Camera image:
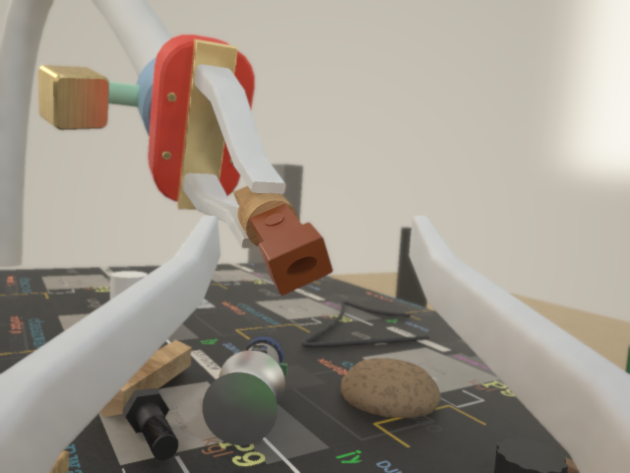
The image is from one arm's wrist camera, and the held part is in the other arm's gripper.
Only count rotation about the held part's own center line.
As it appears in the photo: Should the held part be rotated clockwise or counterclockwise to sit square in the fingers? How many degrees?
clockwise, 28°

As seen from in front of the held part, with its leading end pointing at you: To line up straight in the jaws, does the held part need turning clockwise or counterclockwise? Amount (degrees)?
clockwise, 28°

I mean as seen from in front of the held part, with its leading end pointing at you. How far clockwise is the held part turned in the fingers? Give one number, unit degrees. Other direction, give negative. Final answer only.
-28

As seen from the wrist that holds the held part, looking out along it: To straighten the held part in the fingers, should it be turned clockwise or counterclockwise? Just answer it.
counterclockwise
